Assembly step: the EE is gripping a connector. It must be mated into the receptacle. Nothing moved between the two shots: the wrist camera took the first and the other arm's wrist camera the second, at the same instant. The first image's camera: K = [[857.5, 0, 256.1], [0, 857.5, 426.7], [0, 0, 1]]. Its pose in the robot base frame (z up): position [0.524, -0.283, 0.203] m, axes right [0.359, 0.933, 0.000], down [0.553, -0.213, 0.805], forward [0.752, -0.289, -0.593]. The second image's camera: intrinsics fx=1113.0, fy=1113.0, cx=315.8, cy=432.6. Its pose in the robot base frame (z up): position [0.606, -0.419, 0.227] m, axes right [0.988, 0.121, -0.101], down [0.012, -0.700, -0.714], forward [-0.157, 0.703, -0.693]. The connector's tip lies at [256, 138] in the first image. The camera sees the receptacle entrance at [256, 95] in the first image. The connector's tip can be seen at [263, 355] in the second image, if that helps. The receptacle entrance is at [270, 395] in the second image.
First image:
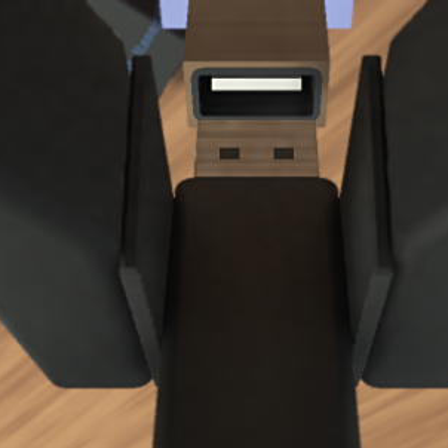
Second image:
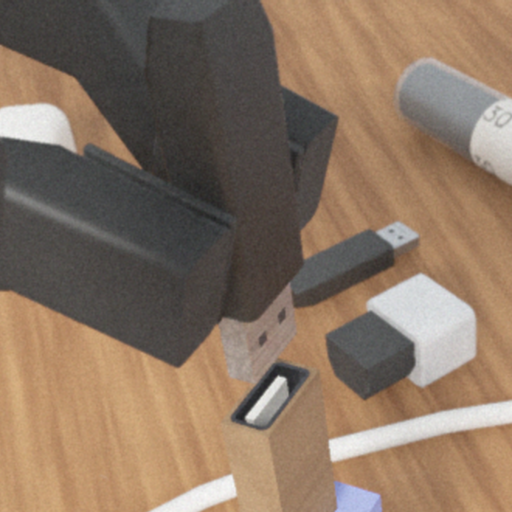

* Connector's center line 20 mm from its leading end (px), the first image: [256, 273]
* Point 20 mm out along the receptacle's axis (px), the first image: [256, 217]
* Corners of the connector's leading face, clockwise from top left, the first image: [197, 119], [316, 119], [313, 156], [199, 156]
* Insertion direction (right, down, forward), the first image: [0.00, -0.81, 0.59]
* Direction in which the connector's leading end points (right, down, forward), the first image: [0.00, -0.81, 0.59]
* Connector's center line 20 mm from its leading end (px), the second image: [242, 236]
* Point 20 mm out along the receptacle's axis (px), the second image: [251, 284]
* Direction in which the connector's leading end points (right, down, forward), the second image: [0.10, 0.71, 0.69]
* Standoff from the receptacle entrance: 7.6 mm
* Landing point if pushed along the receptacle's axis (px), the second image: [270, 395]
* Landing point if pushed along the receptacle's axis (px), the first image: [256, 95]
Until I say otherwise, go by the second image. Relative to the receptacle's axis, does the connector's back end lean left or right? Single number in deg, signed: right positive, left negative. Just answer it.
0
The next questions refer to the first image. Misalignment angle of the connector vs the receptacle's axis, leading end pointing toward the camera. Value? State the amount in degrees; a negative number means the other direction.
0
